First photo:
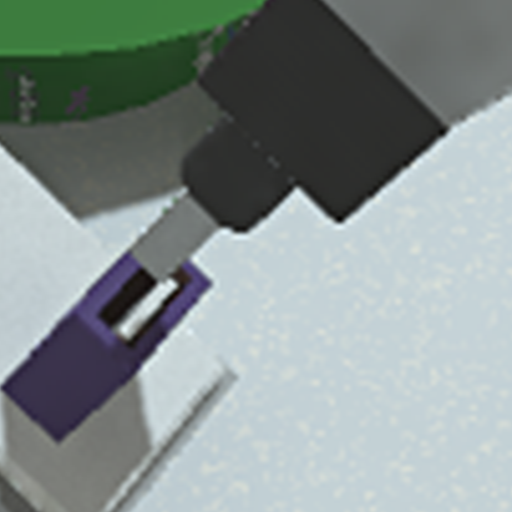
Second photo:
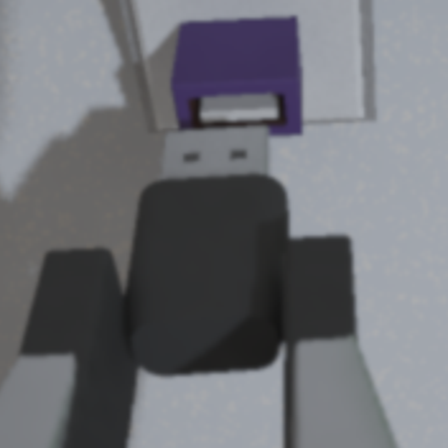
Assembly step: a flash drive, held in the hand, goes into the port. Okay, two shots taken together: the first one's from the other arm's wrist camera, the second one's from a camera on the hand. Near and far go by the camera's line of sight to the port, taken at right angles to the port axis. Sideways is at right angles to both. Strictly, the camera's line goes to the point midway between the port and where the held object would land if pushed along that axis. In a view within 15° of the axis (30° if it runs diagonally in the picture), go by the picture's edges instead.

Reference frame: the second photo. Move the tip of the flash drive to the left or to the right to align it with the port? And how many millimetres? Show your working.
Leading end at (219, 144), port at (238, 112)
Gap along the axis ≈ 10.7 mm
Pushed straight in, it lands at (223, 95)
Its miss has a component of 15.4 px to the left
Scale that way ≈ 7.98 px/mm
Offset = 15.4 / 7.98 = 1.9 mm
Answer: right, 1.9 mm

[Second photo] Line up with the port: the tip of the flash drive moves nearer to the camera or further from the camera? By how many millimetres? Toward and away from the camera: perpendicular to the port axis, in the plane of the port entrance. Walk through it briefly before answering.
The second photo: leading end at (219, 144), port at (238, 112)
The first photo: leading end at (174, 232), port at (145, 296)
Let g be the gap along the axis, d the offset away from the second photo's camera, and s the offset to the right in the second photo
s ≈ -1.9 mm
In the second photo it looks 3.9 mm out along the axis: 0.54 g + 0.84 d + 0.01 s = 3.9
In the first photo it looks 5.9 mm out along the axis: 0.66 g - 0.1 d + 0.74 s = 5.9
Solving: g = 10.7 mm, d = -2.2 mm
Answer: further, 2.2 mm

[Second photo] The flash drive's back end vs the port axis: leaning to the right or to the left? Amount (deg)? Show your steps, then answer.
Leading end at (219, 144)
30 mm back along its center line: (208, 318)
If it were straight, that would be at (203, 318)
The difference has a component of 5.1 px to the right
At about 10.33 px/mm, that's 5.1 / 10.33 = 0.5 mm
Its back end leans asin(0.5 / 30) = 1° that way, so its leading end points to the left
Answer: right, 1°

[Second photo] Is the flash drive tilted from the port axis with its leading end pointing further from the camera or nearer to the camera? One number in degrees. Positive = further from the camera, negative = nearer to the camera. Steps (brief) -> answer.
If it were straight, the flash drive would be seen about 34° from end-on
It's seen about 34° from end-on
Its back end leans 34 - 34 = 0°
Answer: 0

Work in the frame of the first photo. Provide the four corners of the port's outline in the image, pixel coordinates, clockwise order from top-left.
(159, 244), (194, 278), (131, 350), (95, 315)

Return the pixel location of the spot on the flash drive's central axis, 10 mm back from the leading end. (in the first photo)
(232, 175)

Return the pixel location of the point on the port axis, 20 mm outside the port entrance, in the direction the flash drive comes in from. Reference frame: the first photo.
(255, 191)

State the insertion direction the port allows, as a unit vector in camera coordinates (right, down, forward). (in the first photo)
[-0.43, 0.32, 0.84]

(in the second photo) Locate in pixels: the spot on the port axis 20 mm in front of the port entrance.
(231, 208)

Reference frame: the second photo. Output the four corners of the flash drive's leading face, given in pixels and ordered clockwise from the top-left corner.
(165, 131), (268, 124), (271, 156), (171, 163)

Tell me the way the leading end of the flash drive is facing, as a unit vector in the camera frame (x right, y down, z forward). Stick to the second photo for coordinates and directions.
[-0.08, -0.70, 0.71]

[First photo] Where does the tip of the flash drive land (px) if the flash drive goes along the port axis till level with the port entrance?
(119, 287)
